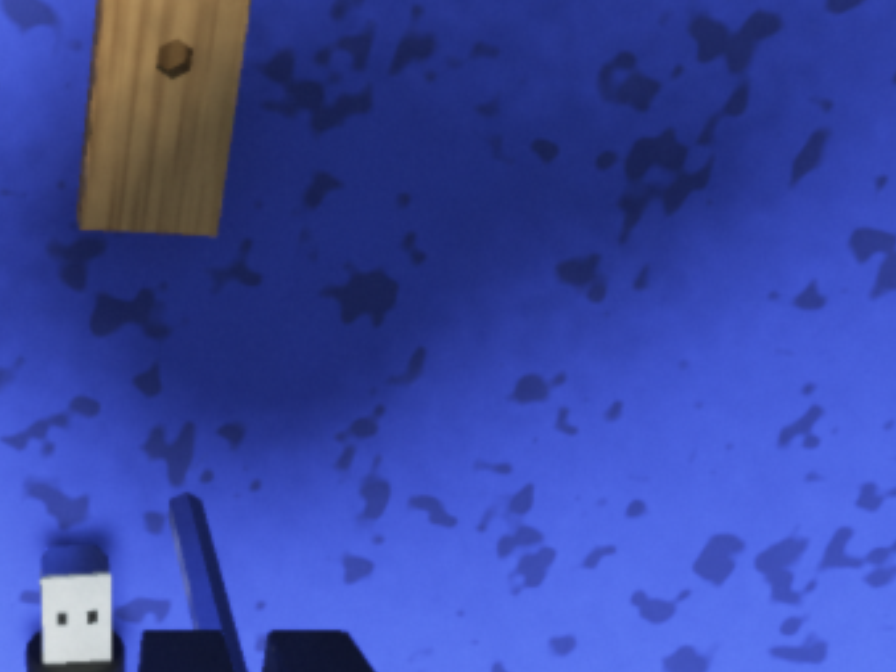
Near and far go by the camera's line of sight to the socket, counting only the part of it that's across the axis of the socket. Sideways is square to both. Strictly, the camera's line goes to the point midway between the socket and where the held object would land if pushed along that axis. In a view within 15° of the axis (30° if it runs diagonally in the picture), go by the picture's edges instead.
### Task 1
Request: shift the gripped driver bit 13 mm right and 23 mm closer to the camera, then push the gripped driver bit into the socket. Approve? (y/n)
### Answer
No. Tilt the gripped driver bit's tail end 2.1° farther from the camera, pivoting on its tip. Roll it 2.0° clockwise, as seen from its tail end. Then make that move, and guide it straight in.
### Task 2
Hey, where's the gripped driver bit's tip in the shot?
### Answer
[184, 507]
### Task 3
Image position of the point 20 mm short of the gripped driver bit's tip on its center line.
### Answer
[213, 625]
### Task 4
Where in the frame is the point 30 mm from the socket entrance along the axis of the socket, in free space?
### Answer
[220, 145]
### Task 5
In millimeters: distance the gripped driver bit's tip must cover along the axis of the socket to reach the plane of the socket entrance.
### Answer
43 mm
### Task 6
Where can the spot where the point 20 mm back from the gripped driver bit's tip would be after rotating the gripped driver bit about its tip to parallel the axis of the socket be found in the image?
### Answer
[219, 631]
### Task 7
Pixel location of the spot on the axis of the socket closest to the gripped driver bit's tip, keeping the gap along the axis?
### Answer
[246, 194]
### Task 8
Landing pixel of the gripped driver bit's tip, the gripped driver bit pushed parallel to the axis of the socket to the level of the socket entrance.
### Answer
[131, 319]
